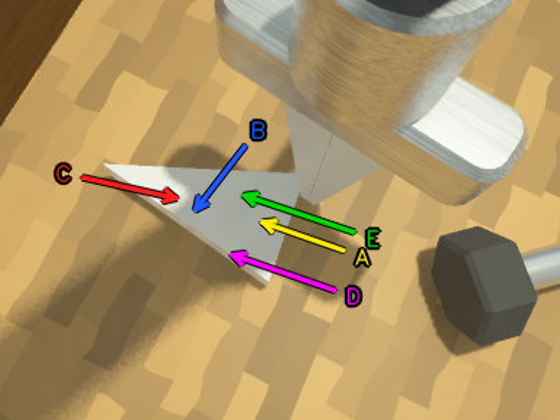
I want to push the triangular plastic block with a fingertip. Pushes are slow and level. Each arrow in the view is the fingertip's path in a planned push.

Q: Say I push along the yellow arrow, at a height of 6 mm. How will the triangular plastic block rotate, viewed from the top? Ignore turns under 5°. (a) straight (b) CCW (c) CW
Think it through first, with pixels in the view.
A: The push goes from (343, 250) to (262, 222).
In the view, it goes mostly left.
The center of mass is at (225, 210).
The push's line passes through the center of mass.
Pushing left, through the center of mass, slides it with almost no turn.
Answer: a
